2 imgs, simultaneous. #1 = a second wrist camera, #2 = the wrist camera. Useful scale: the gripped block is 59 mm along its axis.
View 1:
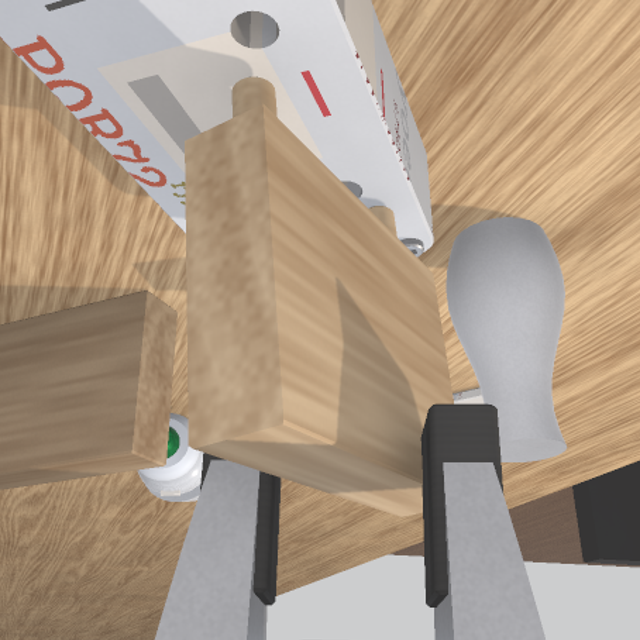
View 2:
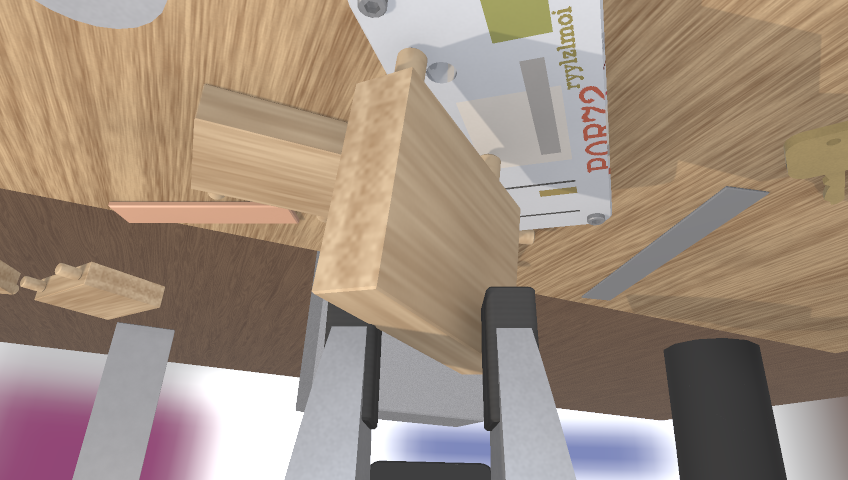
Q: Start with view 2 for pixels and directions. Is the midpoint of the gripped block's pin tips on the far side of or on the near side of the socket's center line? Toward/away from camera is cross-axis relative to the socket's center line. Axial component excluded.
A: Near side
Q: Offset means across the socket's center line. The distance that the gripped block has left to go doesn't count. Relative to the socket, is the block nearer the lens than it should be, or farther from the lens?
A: Nearer
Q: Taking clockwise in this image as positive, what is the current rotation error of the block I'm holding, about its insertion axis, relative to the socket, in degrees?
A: -11°
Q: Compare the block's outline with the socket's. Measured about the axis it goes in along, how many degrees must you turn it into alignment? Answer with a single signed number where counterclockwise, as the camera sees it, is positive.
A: -11 degrees
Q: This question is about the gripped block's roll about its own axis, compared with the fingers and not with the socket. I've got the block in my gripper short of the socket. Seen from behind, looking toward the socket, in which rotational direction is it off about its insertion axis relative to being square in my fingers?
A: Counter-clockwise
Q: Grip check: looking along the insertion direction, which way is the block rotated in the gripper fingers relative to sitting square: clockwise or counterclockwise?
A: Counterclockwise
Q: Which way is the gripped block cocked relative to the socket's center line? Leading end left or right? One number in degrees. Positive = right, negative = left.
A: 4
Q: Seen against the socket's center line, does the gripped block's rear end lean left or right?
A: Left
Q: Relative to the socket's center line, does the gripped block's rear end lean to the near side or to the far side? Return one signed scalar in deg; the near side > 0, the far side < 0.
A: 0
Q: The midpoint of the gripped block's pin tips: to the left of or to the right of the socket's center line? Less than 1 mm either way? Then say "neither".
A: Left
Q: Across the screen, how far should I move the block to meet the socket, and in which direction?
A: 2.4 mm to the right
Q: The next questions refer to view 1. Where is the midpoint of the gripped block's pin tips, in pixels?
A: (322, 159)
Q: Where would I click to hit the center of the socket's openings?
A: (305, 122)
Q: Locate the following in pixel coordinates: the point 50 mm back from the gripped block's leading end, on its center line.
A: (349, 421)
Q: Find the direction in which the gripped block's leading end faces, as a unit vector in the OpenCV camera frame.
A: [-0.09, -0.90, 0.42]
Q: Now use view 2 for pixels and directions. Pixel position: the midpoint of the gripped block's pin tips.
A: (455, 114)
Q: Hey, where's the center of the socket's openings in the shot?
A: (464, 126)
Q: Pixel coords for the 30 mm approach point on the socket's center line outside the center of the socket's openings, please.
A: (462, 226)
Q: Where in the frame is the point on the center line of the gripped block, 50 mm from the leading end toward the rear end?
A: (433, 298)
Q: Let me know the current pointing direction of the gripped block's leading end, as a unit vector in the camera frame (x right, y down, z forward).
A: [0.12, -0.90, 0.42]
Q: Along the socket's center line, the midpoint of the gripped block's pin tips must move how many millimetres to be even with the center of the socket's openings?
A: 1.9 mm
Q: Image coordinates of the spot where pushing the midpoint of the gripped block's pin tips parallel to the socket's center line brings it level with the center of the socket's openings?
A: (455, 108)
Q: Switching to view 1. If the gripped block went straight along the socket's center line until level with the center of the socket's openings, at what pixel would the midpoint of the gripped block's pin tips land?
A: (322, 150)
